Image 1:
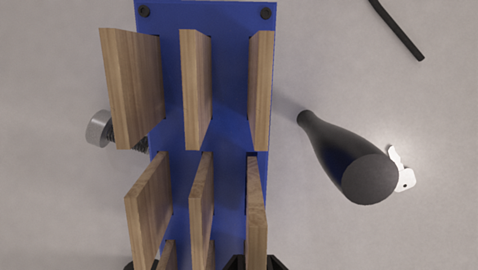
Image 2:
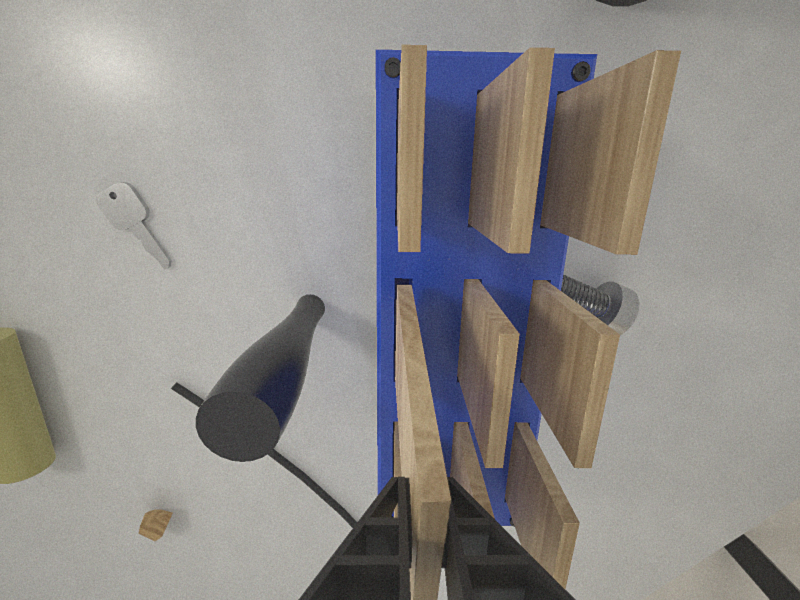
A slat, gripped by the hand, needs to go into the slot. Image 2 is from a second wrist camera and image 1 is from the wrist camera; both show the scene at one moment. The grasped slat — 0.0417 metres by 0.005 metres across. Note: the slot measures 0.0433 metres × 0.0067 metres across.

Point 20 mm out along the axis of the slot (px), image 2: [403, 356]

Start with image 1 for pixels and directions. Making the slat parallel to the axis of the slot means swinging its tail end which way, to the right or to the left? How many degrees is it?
1 degree right

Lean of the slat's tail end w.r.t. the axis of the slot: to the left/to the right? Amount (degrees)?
1 degree left
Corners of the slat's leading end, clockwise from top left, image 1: [247, 156], [256, 156], [254, 224], [246, 224]

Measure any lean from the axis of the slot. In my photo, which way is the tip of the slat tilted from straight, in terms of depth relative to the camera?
Away from the camera
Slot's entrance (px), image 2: [402, 332]
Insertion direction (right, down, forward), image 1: [-0.01, -0.32, 0.95]

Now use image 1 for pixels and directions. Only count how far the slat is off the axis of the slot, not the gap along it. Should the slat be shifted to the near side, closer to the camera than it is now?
Yes
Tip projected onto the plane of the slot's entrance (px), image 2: [402, 329]
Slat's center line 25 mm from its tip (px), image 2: [407, 380]
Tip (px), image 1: [251, 191]
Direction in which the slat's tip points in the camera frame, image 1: [0.03, -0.15, 0.99]
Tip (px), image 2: [402, 335]
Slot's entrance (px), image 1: [250, 185]
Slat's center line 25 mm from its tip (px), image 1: [252, 210]
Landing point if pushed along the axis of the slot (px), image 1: [250, 186]
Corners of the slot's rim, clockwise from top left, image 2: [394, 278], [412, 278], [409, 382], [393, 382]

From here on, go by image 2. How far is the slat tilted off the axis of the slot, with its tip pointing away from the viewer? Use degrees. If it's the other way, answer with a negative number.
-10

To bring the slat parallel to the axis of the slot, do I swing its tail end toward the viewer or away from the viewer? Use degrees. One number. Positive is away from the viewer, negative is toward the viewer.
-10
